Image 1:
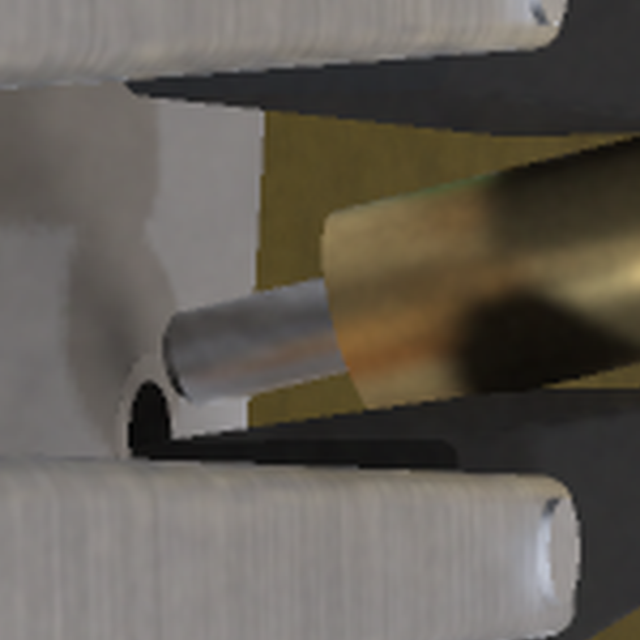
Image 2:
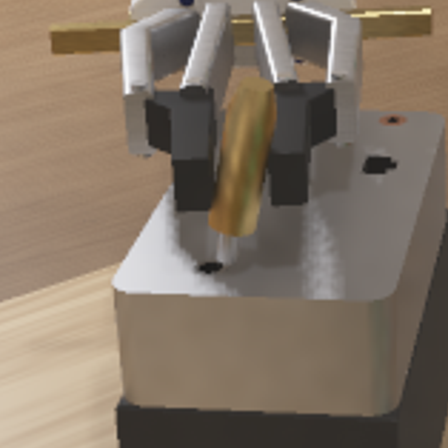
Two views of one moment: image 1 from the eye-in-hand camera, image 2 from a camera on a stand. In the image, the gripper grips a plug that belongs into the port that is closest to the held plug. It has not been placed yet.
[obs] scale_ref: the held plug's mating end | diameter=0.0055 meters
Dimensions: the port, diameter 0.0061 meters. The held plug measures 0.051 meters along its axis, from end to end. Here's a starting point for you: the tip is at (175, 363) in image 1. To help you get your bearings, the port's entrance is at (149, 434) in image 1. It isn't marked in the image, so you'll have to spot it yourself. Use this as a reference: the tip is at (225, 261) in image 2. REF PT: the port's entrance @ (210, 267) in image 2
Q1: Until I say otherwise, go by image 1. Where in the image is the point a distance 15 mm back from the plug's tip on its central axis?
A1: (432, 300)
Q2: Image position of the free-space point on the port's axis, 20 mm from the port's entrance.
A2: (496, 429)
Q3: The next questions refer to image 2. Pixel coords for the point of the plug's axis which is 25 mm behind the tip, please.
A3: (240, 175)
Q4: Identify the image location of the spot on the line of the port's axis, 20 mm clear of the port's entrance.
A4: (204, 197)
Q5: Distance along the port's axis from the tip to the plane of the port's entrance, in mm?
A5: 1.6 mm
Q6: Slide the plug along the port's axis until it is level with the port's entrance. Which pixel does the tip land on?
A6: (225, 266)
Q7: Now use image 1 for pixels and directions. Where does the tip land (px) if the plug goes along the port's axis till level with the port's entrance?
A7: (147, 363)
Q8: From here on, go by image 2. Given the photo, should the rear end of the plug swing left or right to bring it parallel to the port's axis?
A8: Left
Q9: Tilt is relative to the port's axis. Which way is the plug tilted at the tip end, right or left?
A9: Left
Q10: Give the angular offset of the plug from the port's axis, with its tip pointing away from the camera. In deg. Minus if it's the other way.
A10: 4
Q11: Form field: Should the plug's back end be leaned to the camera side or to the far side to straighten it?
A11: The back end should be leaned 4° to the far side.
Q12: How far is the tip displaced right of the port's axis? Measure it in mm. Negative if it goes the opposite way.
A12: 4.0
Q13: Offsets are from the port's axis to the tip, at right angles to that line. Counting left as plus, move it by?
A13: 4.0 mm
